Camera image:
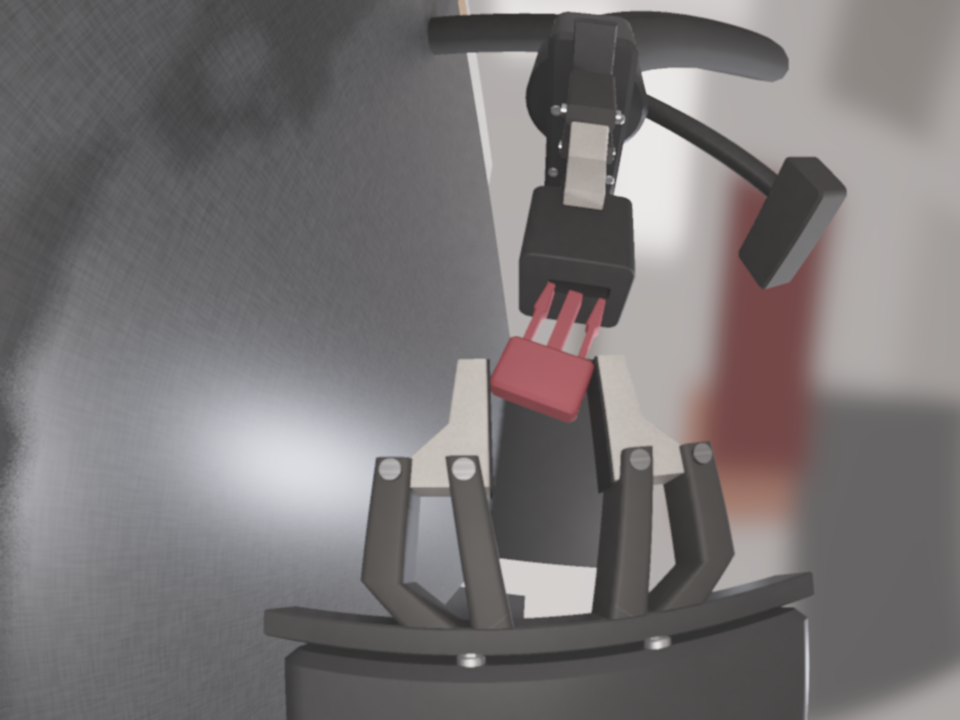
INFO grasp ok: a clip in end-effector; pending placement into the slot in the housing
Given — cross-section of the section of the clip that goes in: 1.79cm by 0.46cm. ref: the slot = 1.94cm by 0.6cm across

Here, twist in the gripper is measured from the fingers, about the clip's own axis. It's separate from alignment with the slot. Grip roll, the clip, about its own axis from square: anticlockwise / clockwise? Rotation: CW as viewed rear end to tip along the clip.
Anticlockwise
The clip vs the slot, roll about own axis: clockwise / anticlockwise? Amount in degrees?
Anticlockwise, 2°
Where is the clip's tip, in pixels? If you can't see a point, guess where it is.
(575, 296)
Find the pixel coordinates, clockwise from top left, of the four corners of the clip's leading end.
(548, 282), (605, 299), (602, 310), (547, 292)
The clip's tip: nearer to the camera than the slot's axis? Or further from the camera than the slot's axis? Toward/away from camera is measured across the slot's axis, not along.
Nearer
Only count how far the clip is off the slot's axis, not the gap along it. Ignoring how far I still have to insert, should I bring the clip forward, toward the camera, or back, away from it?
I should bring it back.
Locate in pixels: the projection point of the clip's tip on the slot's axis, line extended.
(576, 319)
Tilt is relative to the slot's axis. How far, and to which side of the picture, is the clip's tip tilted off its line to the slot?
13° to the right
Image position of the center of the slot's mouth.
(578, 289)
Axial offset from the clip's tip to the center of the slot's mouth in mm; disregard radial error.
11 mm
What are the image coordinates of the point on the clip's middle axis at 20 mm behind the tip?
(551, 355)
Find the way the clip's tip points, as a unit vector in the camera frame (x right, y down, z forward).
[0.42, -0.81, 0.42]
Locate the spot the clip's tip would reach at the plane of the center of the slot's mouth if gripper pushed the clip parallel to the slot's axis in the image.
(578, 265)
